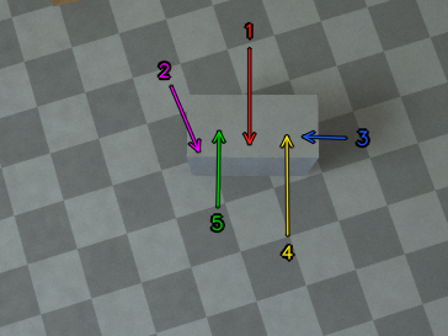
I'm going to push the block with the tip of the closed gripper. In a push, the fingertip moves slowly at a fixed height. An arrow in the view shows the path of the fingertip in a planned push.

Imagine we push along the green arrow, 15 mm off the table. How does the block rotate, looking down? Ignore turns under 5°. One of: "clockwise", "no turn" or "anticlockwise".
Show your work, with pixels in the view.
The push goes from [217, 206] to [219, 131].
In the view, it goes mostly up.
The center of mass is at [250, 138].
The push's line passes left of the center of mass.
Pushing up, left of the center of mass, turns it clockwise.
Answer: clockwise
